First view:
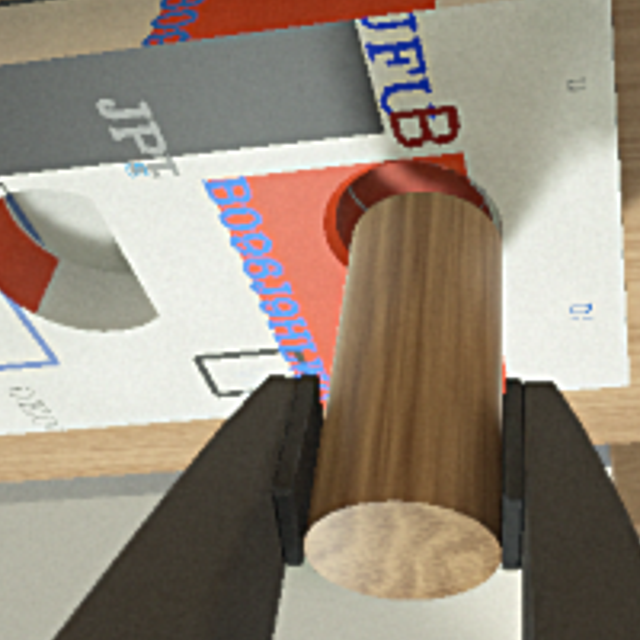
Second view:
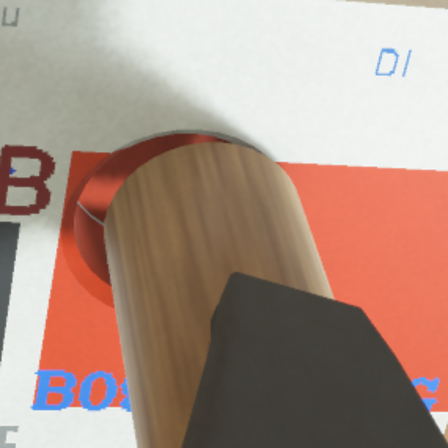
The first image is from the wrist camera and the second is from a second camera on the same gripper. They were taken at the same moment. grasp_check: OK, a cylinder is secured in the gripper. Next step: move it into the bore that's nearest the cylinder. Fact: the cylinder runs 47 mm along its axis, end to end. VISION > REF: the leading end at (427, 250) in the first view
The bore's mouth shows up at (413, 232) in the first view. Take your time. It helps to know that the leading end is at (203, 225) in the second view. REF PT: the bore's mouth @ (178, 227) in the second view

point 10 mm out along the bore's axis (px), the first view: (408, 283)
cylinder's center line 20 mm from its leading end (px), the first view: (418, 359)
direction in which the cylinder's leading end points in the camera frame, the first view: [0.02, -0.75, 0.66]
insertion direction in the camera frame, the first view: [0.02, -0.75, 0.66]
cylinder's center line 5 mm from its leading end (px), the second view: (210, 254)
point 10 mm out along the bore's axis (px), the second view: (192, 288)
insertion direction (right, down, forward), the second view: [-0.17, -0.49, 0.86]
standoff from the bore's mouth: 1.7 mm
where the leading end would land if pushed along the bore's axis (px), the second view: (200, 215)
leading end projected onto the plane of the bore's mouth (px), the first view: (428, 242)
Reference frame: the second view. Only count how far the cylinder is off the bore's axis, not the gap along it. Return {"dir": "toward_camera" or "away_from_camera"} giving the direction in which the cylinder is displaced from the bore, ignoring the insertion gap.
{"dir": "toward_camera"}
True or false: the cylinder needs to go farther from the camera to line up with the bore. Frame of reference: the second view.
True
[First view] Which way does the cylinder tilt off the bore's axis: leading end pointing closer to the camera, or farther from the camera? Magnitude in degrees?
0°
